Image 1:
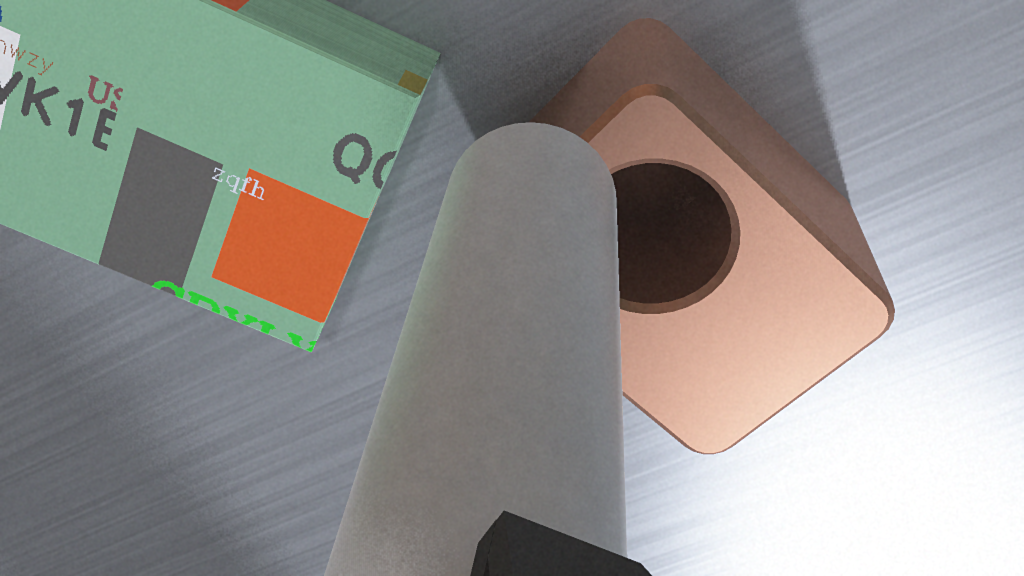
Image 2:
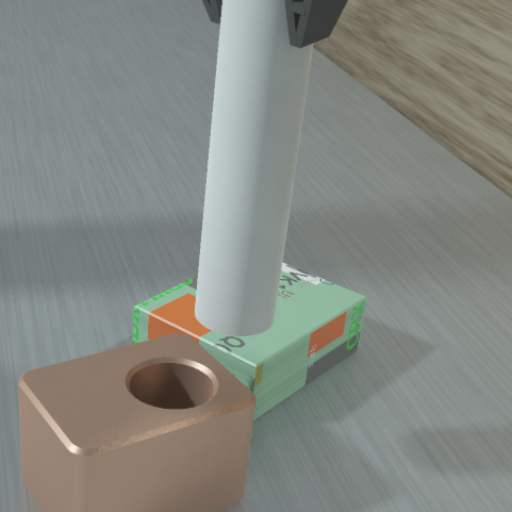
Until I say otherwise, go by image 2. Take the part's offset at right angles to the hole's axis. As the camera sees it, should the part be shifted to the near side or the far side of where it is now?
the near side

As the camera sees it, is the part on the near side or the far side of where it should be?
the far side

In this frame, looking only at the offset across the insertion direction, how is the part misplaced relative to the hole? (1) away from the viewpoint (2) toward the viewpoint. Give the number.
1

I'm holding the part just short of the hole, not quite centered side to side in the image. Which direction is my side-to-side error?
Rightward.

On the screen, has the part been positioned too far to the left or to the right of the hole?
It has been positioned too far to the right.
